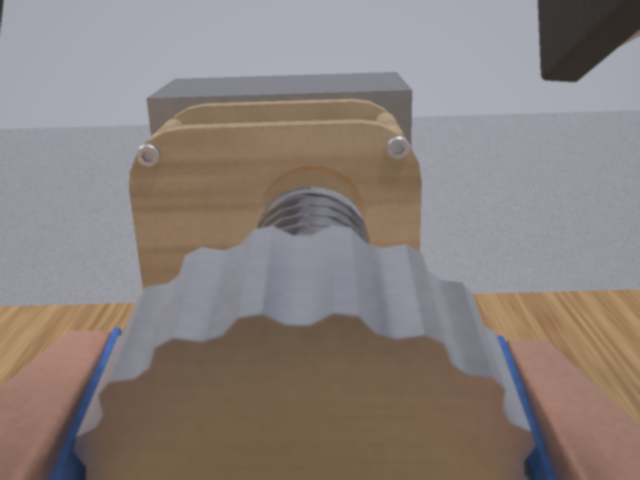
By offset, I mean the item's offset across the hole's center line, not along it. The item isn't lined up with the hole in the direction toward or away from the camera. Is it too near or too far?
Too near

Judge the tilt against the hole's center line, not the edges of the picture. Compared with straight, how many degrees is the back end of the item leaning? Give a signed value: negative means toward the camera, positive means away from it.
+9°

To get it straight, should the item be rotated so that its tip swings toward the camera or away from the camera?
Away from the camera

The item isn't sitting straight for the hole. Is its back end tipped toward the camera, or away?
Away
